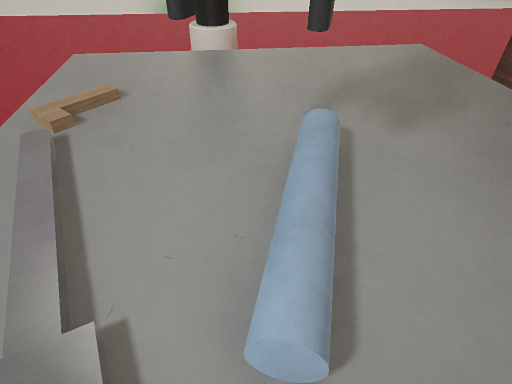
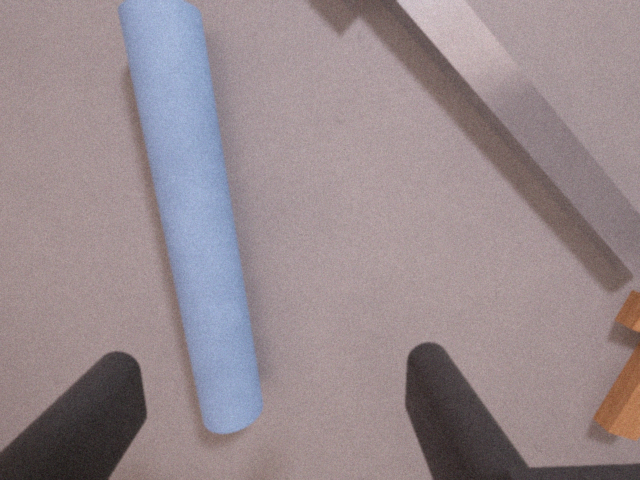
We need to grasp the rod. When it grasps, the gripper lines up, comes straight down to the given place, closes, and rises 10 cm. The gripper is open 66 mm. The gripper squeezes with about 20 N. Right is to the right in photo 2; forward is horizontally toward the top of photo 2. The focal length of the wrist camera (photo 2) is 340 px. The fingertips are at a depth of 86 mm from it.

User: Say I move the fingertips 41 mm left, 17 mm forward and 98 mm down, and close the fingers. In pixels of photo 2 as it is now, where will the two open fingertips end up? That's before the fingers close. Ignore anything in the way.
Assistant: (150, 238) and (278, 235)

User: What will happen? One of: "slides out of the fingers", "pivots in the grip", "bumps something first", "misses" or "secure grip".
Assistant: secure grip
